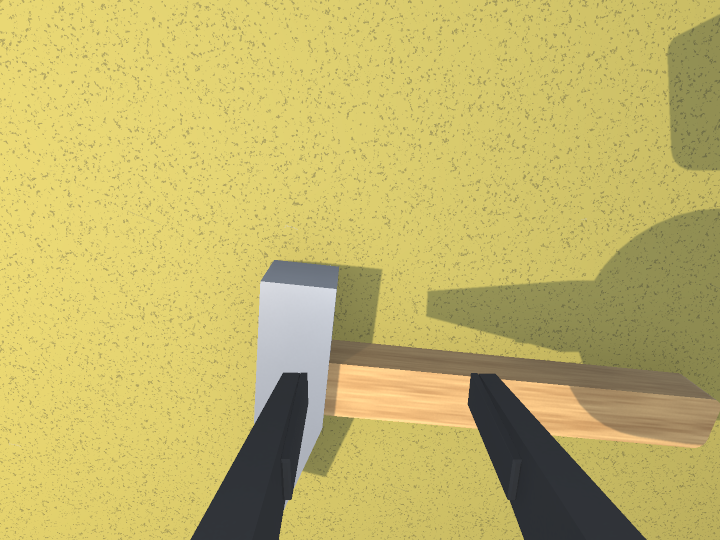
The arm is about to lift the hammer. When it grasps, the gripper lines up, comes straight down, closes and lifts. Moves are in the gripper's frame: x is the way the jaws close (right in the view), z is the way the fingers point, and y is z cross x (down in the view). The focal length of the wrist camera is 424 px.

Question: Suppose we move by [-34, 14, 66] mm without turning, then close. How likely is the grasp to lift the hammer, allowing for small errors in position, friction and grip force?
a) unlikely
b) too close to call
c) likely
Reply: c

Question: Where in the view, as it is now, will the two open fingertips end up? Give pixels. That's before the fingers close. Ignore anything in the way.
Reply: [246, 329] and [350, 329]

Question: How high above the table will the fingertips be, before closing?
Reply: 7 mm

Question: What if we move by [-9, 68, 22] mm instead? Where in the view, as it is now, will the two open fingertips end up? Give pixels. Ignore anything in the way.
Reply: [296, 511] and [415, 511]

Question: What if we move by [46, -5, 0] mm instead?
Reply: [472, 371] and [633, 372]

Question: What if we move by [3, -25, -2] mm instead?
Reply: [316, 306] and [491, 307]

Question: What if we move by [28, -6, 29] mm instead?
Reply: [398, 323] and [529, 324]
